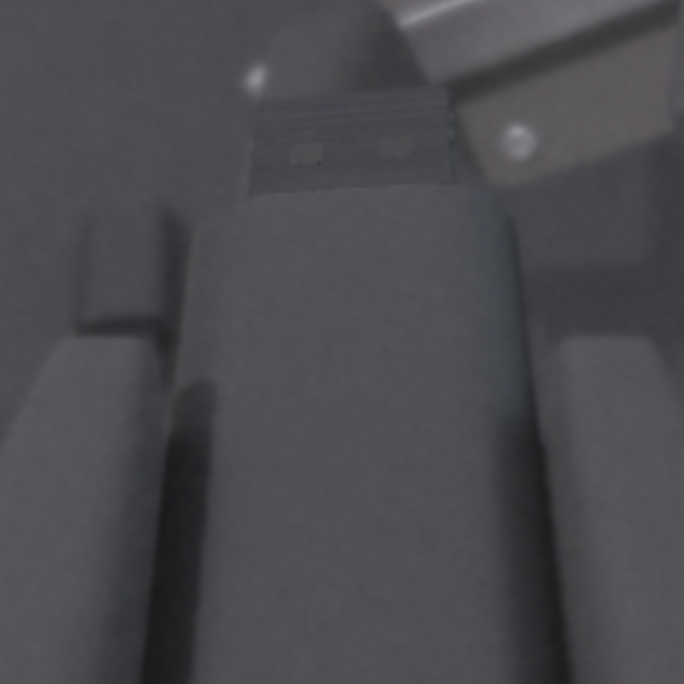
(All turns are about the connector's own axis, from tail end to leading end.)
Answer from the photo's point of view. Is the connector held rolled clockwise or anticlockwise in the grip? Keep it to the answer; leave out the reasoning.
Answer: anticlockwise
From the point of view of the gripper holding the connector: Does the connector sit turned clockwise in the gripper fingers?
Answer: no
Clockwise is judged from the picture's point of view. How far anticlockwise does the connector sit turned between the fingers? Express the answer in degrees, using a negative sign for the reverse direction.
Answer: 5.7
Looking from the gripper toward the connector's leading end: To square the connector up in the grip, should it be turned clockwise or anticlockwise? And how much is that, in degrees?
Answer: clockwise, 5.7°
